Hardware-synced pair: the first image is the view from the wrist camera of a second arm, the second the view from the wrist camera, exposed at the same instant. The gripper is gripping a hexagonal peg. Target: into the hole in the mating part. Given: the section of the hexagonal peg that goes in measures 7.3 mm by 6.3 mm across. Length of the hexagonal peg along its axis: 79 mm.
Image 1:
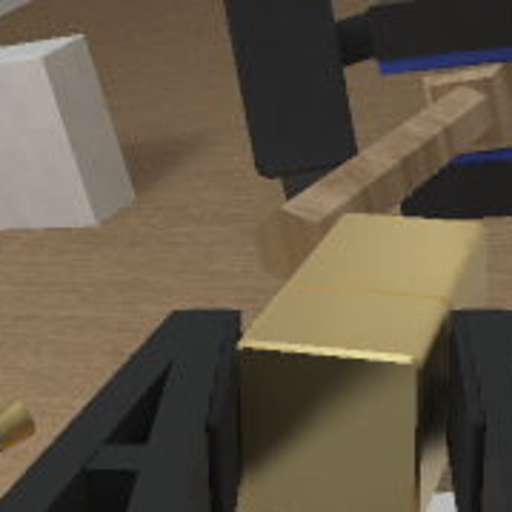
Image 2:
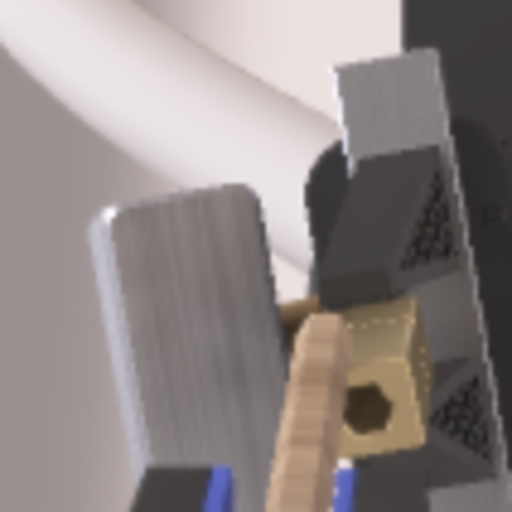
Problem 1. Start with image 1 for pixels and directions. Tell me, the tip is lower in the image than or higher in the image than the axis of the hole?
higher
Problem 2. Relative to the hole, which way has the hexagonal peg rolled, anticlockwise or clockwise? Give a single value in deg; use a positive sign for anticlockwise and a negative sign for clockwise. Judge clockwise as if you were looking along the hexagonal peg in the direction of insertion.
-14
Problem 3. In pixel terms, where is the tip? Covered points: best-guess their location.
(288, 247)
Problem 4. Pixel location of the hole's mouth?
(412, 292)
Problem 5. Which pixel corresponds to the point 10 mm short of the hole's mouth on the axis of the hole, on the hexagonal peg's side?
(434, 255)
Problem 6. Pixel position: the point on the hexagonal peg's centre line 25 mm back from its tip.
(385, 174)
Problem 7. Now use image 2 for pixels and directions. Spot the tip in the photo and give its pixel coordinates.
(325, 335)
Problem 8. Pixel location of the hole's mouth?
(364, 410)
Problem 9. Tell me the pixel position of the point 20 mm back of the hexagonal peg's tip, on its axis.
(314, 404)
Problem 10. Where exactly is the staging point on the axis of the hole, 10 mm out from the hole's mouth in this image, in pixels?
(359, 436)
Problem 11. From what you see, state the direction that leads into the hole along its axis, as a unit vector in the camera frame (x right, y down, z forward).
[0.02, -0.32, 0.95]
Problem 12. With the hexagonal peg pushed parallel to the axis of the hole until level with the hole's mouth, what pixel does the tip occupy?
(325, 334)
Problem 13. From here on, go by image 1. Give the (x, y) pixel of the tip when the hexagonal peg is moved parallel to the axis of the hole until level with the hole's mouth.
(286, 249)
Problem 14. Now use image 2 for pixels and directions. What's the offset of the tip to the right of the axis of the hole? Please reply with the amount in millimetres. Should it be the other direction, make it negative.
-7.5
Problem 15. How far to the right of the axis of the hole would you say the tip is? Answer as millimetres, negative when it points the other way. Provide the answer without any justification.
-7.5
